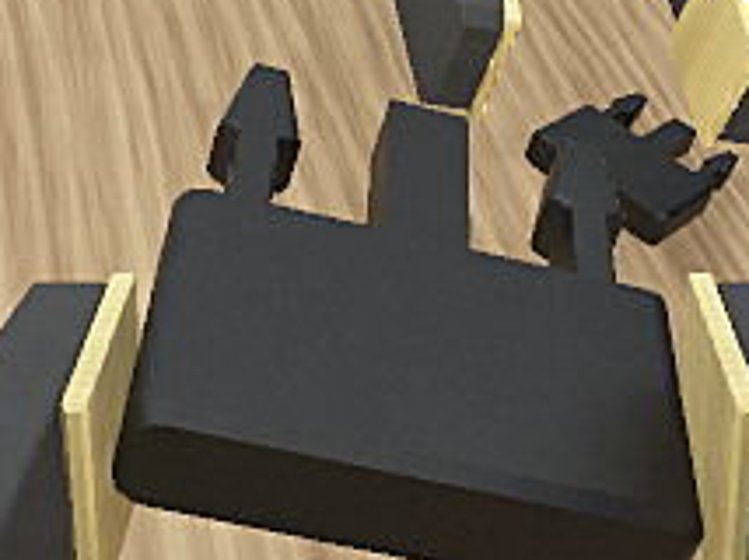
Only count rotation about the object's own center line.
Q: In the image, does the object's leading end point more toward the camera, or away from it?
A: away
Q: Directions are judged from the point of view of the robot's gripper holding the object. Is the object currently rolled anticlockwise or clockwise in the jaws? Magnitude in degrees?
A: clockwise, 16°
